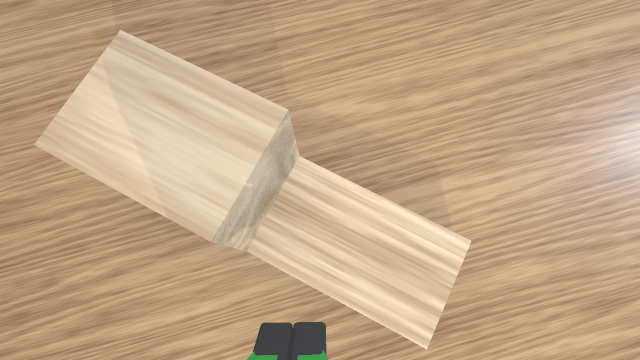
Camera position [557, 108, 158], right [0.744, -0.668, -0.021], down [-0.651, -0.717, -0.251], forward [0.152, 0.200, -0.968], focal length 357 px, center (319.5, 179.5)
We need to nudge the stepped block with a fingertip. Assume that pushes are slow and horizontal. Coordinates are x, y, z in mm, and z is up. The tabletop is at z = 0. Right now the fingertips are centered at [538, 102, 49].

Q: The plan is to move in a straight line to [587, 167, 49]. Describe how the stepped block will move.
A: It slides, and turns counterclockwise by about 15° (seen from above).
